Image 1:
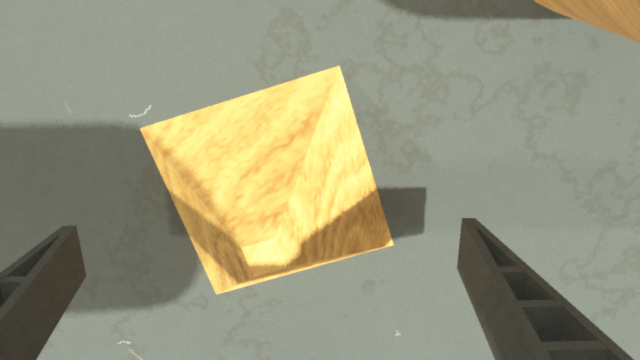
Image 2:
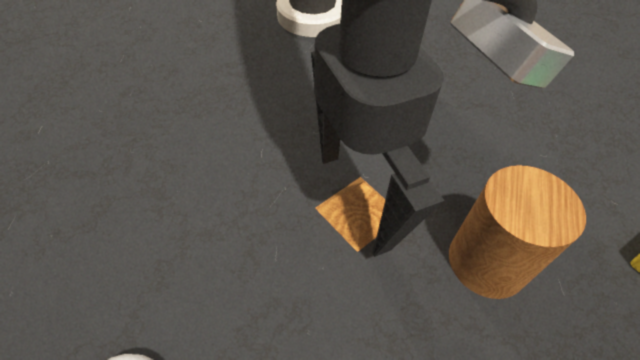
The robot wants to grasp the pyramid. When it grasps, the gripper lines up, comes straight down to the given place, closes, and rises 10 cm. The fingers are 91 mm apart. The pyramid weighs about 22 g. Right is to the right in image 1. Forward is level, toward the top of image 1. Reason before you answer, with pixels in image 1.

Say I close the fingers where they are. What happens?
Open fingertips: (81, 251) and (459, 243)
Their height above the table: 19 mm
Way in: clear.
The fingers overlap it by 16 mm from their tips.
They meet a corner or a slope.
That's too steep for friction to hold.
Answer: It slips out of the fingers as they lift.
